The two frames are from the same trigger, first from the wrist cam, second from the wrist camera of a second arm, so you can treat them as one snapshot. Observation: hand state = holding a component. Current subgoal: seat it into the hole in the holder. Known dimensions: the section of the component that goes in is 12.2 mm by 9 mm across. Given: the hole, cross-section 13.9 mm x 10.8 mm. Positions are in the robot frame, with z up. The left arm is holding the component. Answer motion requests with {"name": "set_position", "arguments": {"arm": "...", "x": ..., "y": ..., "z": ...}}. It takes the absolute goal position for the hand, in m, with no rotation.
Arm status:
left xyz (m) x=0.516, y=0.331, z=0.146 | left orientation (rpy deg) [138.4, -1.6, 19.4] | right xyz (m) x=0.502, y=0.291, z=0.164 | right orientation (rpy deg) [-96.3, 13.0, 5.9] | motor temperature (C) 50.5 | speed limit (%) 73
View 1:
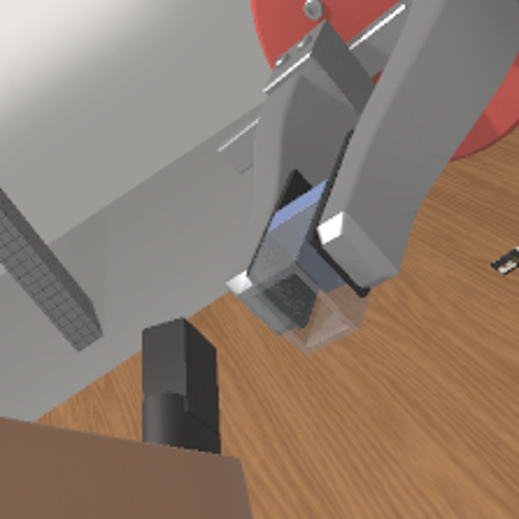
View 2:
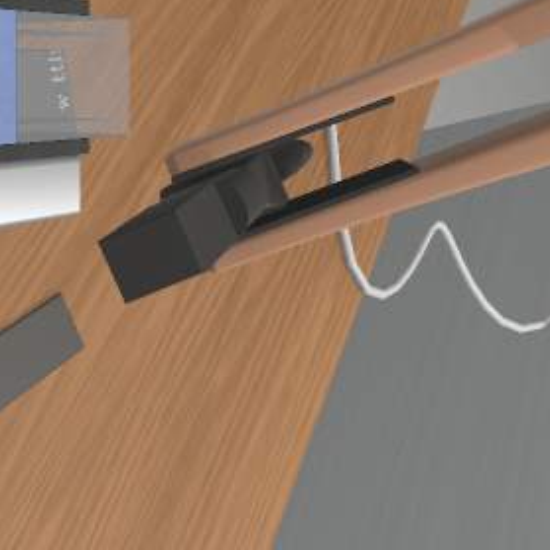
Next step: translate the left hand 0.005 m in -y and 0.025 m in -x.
{"name": "set_position", "arguments": {"arm": "left", "x": 0.491, "y": 0.326, "z": 0.146}}
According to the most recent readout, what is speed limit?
73%
